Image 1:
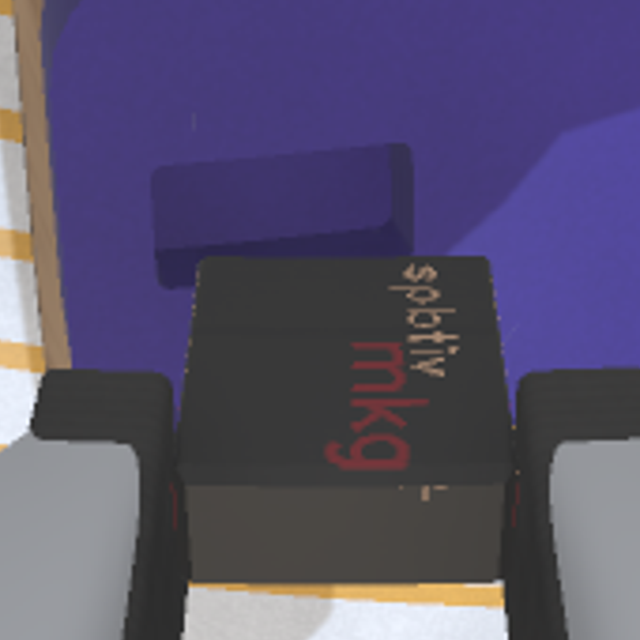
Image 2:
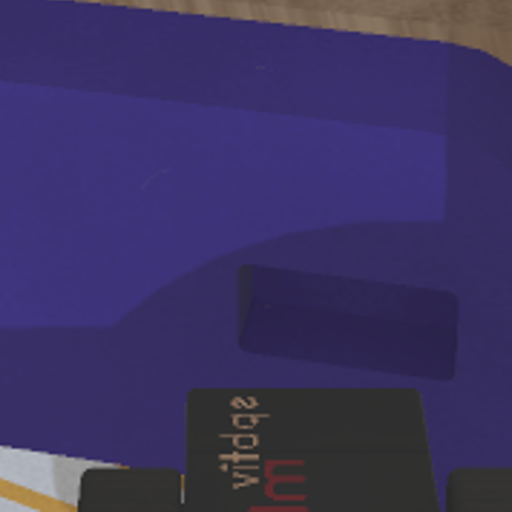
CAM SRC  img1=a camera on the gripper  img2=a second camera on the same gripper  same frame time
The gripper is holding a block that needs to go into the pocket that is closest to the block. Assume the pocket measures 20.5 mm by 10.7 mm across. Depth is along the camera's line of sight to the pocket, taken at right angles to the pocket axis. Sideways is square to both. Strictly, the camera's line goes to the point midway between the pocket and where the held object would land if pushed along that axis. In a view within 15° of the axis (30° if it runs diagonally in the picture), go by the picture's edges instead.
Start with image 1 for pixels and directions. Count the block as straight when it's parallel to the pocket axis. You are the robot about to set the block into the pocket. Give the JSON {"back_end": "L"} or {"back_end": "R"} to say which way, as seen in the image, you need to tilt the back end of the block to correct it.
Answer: {"back_end": "R"}

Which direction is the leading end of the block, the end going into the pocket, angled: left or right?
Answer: right

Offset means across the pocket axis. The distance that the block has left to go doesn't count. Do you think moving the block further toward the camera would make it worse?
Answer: No

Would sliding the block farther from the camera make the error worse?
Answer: Yes

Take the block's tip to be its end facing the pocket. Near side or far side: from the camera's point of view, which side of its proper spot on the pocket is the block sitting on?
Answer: Far side

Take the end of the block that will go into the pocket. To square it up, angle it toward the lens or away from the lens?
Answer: Away from the lens

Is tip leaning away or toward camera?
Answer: toward

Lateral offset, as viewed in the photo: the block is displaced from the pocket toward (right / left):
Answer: Right

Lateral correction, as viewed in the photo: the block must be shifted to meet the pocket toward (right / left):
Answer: Left

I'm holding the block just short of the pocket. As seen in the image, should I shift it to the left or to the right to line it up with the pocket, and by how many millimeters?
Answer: To the left, 1 mm
